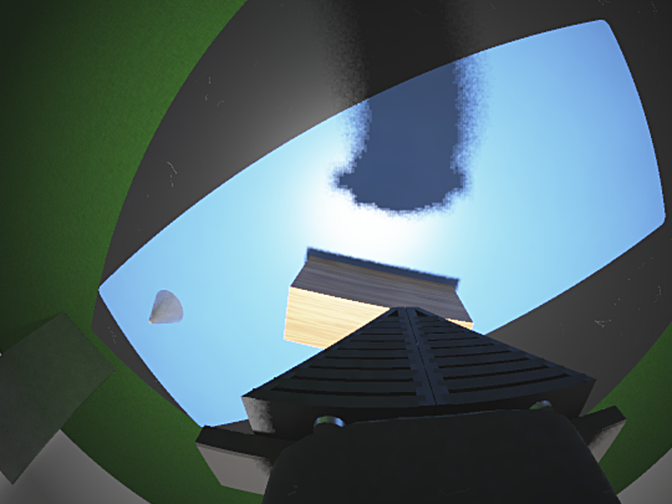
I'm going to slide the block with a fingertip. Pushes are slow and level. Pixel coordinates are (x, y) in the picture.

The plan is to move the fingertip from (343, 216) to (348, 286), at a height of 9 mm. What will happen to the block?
It slides, and turns counterclockwise by about 15° (seen from above).
